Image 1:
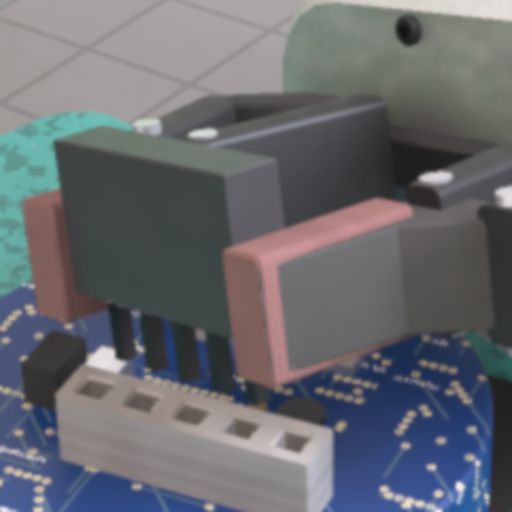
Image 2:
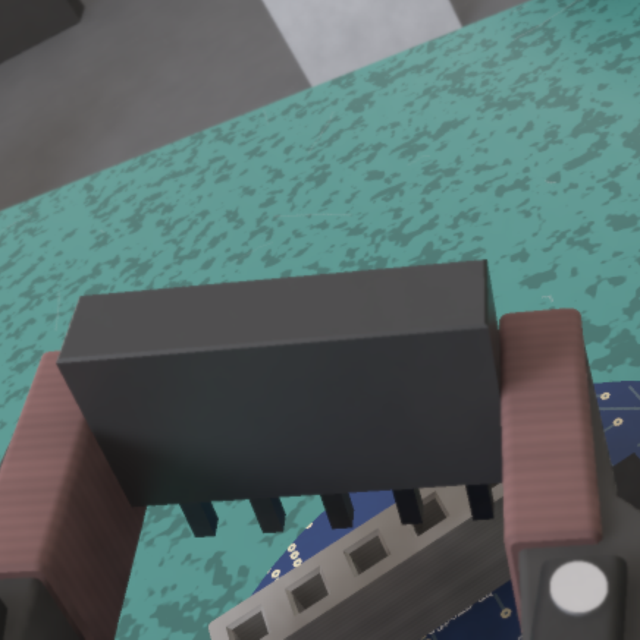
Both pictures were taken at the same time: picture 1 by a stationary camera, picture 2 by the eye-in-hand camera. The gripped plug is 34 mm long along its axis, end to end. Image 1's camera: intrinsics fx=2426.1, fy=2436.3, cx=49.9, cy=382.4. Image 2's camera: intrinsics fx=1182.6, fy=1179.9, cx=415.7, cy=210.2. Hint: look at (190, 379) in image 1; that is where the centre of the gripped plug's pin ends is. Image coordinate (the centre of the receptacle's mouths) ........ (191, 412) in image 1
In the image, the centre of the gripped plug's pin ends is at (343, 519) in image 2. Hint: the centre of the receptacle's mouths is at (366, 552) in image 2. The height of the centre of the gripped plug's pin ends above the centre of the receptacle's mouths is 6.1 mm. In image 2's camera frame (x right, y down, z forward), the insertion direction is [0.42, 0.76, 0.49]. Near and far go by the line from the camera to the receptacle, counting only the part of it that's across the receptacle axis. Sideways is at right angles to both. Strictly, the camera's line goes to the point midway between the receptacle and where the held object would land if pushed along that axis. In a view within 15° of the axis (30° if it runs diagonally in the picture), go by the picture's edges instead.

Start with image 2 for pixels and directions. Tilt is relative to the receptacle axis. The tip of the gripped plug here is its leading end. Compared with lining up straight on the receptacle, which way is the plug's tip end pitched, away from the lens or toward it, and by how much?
Away from the lens, 14°

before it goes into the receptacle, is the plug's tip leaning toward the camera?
no

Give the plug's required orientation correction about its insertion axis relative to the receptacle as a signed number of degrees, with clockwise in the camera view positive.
-26°

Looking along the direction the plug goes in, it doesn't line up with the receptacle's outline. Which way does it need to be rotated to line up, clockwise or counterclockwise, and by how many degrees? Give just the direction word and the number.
counterclockwise 26

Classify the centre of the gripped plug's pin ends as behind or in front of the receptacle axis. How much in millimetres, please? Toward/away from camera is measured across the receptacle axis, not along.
0.0 mm

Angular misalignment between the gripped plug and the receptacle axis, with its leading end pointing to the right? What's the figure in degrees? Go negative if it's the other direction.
-10

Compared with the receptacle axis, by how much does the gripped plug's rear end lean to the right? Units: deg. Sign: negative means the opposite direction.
+10
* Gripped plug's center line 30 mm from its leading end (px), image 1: (163, 178)
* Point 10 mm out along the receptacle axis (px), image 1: (188, 357)
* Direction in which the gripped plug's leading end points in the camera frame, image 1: [0.14, 0.94, 0.32]
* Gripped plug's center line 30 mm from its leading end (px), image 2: (282, 339)
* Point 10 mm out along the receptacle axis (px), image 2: (327, 497)
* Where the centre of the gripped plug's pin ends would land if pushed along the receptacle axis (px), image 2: (366, 552)
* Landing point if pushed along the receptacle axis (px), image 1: (191, 412)
